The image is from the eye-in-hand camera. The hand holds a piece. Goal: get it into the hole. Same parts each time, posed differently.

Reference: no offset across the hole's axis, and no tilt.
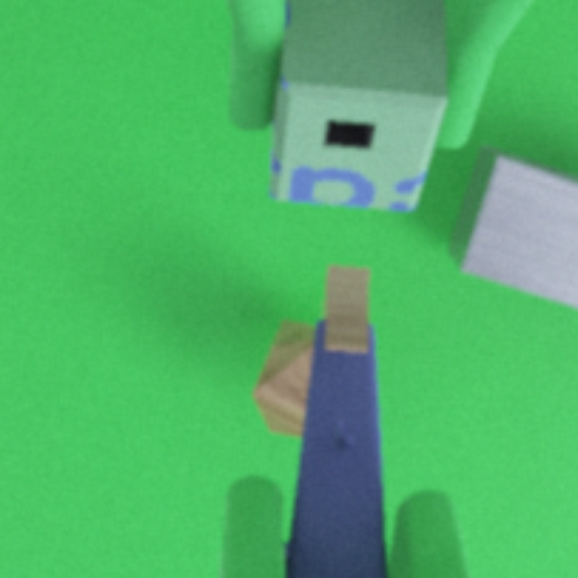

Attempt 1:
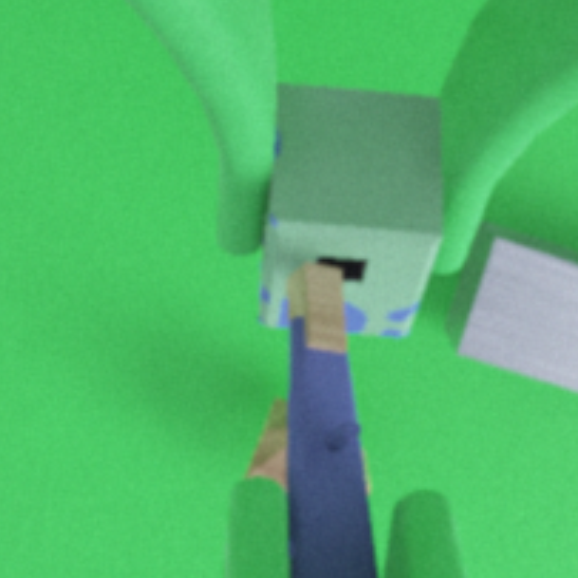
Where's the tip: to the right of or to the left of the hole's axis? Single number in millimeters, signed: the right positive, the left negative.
-2.5
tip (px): (313, 273)
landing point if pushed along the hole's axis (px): (313, 259)

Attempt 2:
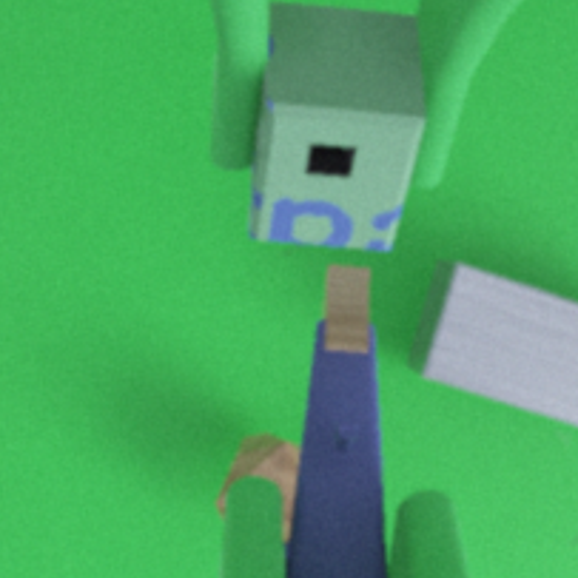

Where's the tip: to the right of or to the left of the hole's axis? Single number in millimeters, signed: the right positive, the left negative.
1.3

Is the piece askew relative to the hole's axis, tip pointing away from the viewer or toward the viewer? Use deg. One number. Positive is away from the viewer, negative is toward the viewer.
-10

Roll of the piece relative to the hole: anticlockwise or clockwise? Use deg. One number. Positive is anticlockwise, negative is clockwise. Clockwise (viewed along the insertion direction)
2
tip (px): (346, 275)
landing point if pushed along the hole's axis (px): (343, 143)
